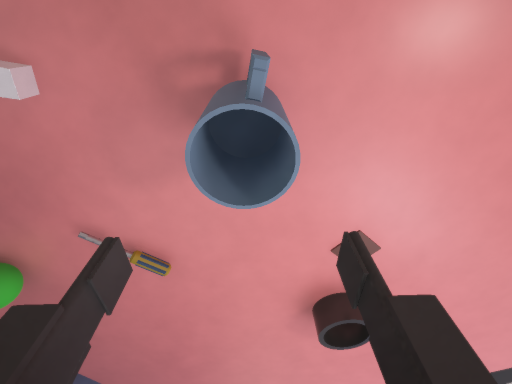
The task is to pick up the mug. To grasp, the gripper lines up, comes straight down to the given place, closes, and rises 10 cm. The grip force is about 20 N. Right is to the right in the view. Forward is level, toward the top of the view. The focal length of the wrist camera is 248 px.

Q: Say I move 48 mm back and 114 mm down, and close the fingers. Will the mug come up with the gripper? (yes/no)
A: no
